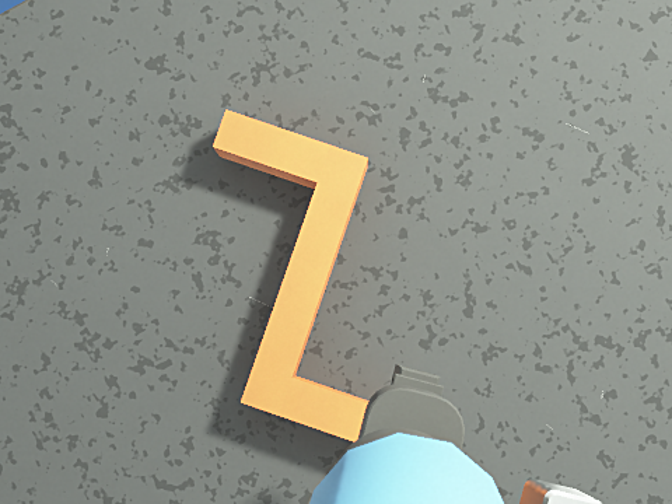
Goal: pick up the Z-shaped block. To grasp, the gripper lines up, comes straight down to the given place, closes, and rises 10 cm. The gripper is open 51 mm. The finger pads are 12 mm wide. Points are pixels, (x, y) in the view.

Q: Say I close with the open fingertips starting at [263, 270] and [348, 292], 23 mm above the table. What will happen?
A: It's held firmly, and lifts cleanly.
